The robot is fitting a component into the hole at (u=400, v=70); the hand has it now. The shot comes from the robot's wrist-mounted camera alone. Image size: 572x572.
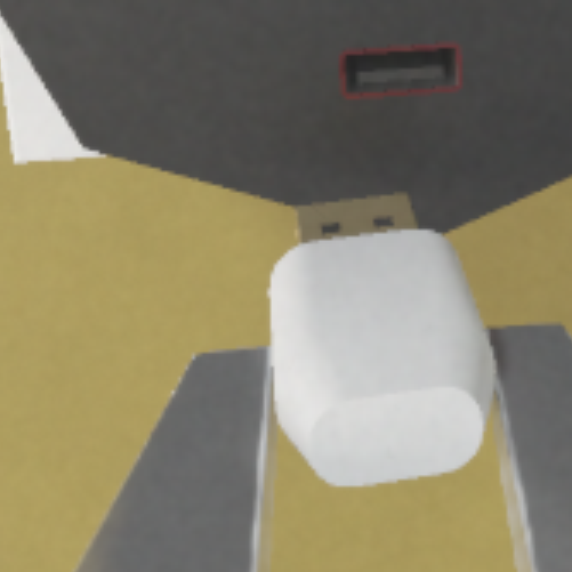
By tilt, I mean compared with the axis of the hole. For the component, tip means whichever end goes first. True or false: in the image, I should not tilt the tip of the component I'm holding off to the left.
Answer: True
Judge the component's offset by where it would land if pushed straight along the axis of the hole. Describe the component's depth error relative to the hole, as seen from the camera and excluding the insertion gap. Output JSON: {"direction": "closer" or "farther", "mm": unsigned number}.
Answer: {"direction": "farther", "mm": 12.6}
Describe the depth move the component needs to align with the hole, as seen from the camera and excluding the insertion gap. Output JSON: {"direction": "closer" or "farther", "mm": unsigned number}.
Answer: {"direction": "closer", "mm": 12.6}
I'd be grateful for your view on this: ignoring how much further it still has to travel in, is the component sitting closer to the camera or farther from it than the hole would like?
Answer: farther
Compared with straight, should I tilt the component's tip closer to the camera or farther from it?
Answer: Closer to the camera.
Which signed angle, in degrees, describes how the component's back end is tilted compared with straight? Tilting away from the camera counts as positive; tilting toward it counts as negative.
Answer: -7°
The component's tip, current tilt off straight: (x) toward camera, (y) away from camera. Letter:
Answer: y
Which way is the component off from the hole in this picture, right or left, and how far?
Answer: Left, 6.3 mm
